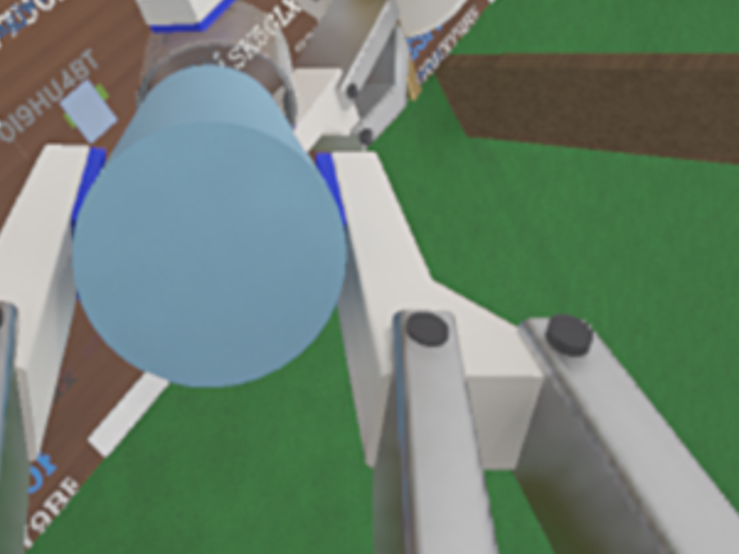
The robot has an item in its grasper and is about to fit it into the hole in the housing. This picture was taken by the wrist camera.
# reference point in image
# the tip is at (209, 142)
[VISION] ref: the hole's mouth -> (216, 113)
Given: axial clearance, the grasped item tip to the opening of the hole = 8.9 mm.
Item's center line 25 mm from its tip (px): (209, 170)
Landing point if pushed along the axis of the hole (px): (209, 119)
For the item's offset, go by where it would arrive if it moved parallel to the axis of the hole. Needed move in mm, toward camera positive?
1.4 mm
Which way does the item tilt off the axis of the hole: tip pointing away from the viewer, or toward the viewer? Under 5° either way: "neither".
Away
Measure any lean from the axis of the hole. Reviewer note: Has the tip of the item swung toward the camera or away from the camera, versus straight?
The tip has swung 22° away from the camera.
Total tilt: 22°
